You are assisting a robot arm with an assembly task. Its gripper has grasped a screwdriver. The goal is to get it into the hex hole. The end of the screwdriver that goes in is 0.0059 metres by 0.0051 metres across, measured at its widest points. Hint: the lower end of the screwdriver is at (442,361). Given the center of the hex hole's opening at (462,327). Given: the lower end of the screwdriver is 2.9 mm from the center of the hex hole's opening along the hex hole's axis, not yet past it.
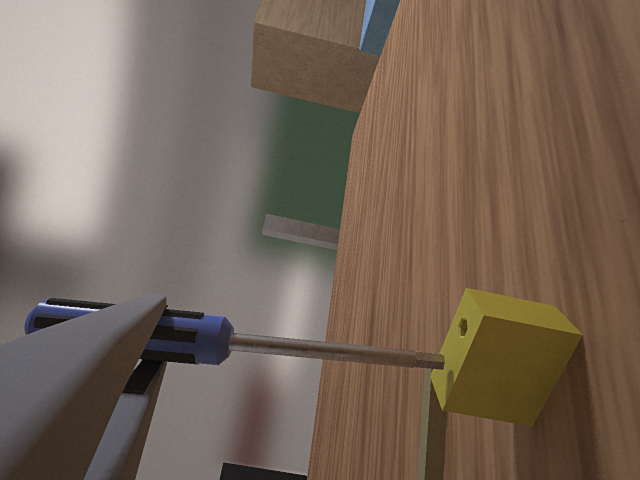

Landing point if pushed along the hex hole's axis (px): (450,363)
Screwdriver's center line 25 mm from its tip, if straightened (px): (372,348)
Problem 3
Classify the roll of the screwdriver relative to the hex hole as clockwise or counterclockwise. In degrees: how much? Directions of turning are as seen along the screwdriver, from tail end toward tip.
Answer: 5° counterclockwise
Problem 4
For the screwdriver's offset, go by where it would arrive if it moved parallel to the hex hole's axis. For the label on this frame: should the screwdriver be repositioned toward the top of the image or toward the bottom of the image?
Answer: Top
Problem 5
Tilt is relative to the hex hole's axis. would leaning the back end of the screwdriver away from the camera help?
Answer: no
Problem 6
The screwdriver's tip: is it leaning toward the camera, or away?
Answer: toward
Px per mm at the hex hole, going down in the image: 3.0
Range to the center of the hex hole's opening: 15.5 cm
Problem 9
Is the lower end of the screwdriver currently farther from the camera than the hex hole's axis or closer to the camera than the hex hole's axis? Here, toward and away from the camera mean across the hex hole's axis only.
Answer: Farther
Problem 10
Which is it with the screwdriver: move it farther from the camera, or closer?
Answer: Move it closer to the camera, 5.6 mm.
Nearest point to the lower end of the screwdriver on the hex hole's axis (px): (454,326)
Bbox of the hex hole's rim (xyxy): [458, 319, 466, 336]
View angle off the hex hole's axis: 65°
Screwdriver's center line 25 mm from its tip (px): (370,354)
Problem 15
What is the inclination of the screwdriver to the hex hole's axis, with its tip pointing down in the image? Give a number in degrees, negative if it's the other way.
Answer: -5
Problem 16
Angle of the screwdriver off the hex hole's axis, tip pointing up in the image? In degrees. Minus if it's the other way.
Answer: 5
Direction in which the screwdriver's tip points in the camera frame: [0.99, 0.10, 0.03]
